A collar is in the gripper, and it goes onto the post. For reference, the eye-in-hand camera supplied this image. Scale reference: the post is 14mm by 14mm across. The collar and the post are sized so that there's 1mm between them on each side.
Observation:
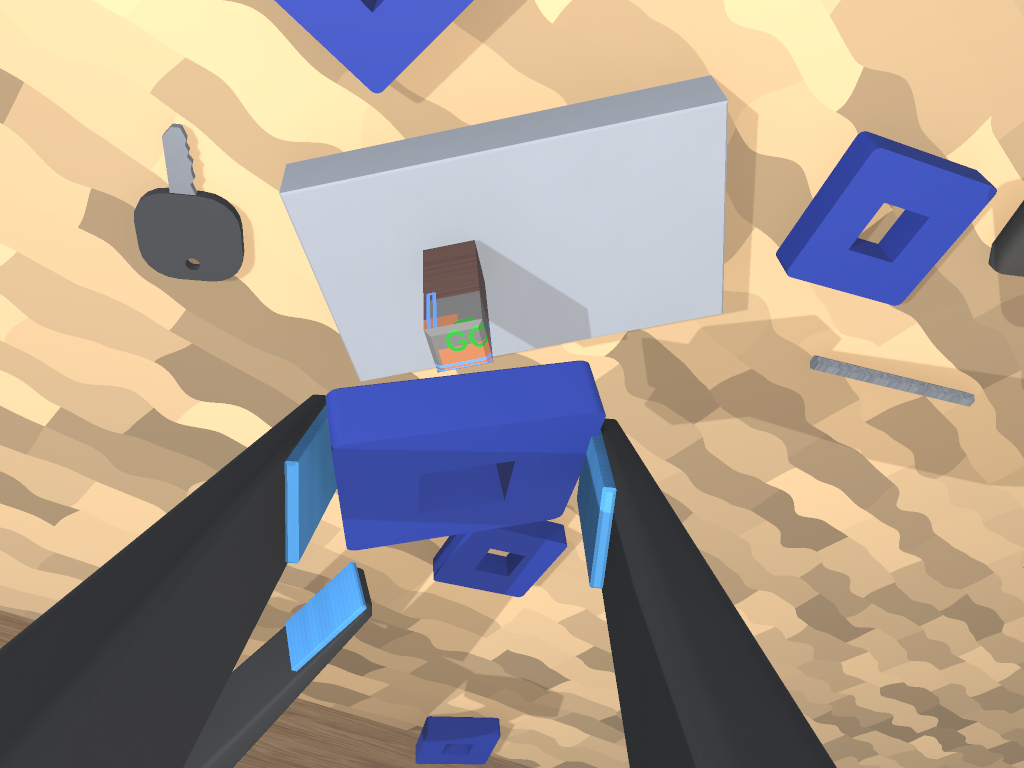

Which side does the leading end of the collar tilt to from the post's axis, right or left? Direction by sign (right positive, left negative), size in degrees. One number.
-8
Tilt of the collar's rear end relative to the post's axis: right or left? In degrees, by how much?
Right, 8°
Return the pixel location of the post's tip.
x=459, y=349
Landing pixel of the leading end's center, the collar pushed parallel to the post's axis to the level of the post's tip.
x=447, y=289
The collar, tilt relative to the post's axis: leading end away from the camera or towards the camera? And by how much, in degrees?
Towards, 15°
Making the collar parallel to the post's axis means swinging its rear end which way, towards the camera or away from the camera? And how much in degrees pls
Towards, 15°
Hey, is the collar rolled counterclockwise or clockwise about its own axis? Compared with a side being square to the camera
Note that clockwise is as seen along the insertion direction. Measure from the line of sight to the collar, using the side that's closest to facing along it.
Clockwise
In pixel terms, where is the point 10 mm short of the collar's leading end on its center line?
x=464, y=488
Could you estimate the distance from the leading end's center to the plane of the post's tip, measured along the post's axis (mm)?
44.6 mm
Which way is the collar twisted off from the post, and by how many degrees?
Clockwise, 15°
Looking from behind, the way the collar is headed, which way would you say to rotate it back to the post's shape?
Counterclockwise.
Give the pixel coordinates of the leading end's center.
x=454, y=438
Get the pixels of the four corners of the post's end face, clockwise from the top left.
x=430, y=336, x=478, y=327, x=487, y=362, x=441, y=371
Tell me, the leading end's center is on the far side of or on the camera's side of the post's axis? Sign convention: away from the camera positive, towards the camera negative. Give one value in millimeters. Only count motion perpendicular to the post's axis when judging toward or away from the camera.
-17.9
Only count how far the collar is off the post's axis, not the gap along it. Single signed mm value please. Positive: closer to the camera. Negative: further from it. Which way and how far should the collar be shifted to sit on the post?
-17.9
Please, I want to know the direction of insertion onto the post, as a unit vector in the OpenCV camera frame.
[-0.08, -0.69, 0.72]
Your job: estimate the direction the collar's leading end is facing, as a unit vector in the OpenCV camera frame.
[-0.21, -0.84, 0.51]
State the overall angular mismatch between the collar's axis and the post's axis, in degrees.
16°
